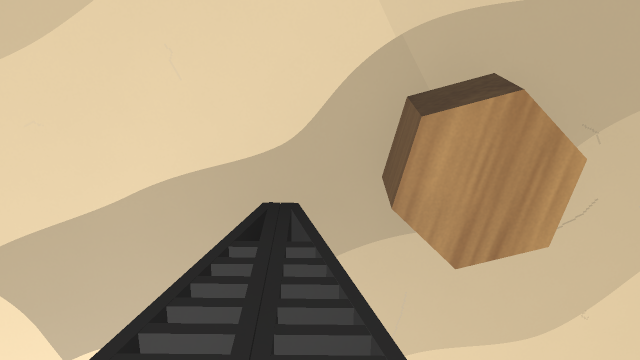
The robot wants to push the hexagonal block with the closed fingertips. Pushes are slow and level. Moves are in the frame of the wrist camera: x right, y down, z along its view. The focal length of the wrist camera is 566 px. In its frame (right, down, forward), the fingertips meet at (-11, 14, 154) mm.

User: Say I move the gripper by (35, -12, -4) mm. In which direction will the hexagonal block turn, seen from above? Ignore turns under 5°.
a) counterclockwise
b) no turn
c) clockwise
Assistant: b

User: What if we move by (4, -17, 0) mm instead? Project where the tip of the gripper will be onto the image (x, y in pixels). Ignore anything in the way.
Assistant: (295, 168)

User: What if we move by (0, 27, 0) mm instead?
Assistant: (281, 329)
